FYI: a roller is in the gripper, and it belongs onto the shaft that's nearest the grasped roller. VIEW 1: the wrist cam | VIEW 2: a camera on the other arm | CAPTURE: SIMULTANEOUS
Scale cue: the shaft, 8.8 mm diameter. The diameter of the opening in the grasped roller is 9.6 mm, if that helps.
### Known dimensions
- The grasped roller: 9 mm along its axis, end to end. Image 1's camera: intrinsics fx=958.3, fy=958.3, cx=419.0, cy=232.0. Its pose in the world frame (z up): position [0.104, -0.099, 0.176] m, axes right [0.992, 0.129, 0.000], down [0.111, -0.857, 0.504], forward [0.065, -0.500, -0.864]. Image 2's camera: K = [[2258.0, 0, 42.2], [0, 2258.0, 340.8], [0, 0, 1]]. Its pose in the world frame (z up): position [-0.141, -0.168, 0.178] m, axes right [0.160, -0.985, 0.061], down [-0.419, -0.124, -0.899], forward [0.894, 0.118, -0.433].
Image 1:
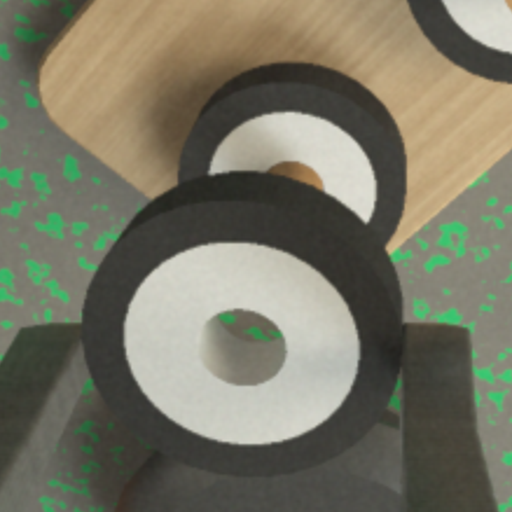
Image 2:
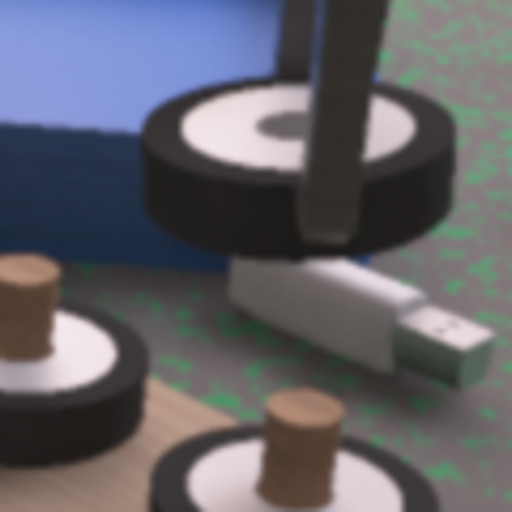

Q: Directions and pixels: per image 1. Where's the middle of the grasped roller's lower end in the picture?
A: (255, 307)
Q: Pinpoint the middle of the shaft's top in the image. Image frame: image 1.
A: (283, 226)
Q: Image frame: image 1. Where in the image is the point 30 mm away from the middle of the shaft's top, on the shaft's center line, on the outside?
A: (250, 359)
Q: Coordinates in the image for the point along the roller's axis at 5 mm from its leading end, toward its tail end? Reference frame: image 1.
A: (248, 328)
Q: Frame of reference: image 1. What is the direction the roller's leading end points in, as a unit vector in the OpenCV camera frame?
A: [0.00, -0.41, 0.91]
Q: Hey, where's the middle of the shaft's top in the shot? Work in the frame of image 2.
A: (305, 407)
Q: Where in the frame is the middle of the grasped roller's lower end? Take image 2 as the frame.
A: (297, 203)
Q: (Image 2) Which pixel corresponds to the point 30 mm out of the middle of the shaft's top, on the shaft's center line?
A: (336, 164)
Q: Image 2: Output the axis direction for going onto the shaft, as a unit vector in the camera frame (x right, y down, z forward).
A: [-0.06, 0.90, 0.43]
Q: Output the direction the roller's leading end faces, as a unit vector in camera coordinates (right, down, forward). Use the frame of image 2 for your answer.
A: [0.04, 0.90, 0.43]
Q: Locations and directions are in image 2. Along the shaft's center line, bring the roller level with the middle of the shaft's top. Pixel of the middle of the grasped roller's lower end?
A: (273, 404)
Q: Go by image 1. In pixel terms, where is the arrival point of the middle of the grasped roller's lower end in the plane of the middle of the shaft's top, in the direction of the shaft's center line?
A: (282, 203)
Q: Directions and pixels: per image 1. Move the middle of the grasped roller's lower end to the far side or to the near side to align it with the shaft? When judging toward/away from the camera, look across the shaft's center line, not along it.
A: Far side
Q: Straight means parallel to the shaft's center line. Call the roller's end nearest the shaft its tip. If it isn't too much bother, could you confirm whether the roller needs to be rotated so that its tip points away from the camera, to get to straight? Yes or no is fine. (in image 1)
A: No
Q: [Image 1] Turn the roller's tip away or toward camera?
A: toward
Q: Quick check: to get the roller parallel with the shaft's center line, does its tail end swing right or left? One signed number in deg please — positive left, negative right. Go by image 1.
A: -1.9
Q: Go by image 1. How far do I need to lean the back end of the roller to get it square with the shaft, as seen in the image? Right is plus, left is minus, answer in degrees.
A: 1.9°
